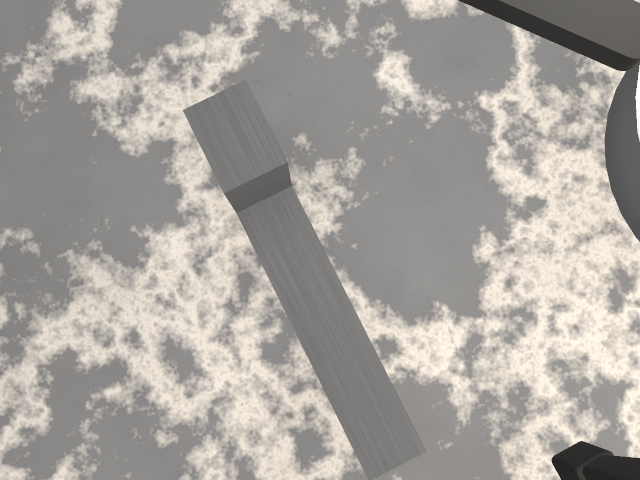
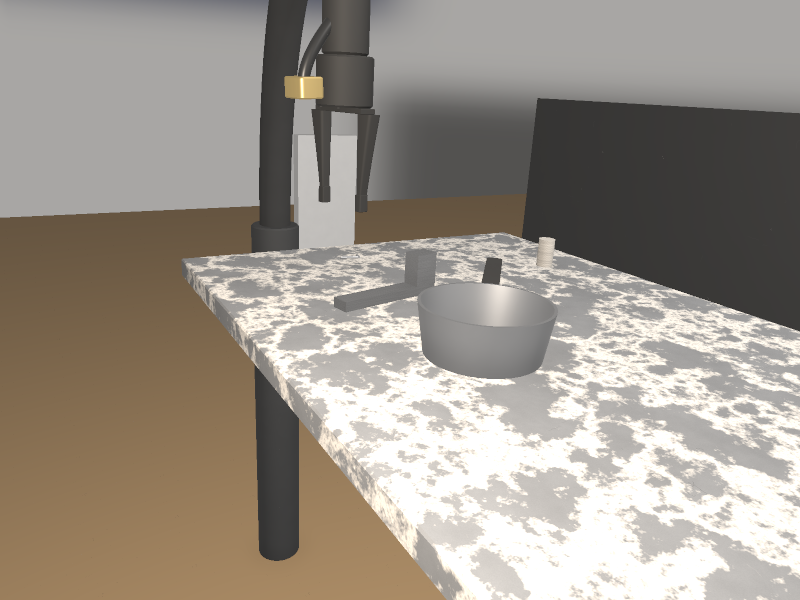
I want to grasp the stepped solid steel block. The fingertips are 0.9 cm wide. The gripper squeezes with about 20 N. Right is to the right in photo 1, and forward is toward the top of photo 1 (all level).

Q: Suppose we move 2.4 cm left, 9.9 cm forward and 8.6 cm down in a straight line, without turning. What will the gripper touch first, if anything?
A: Nothing
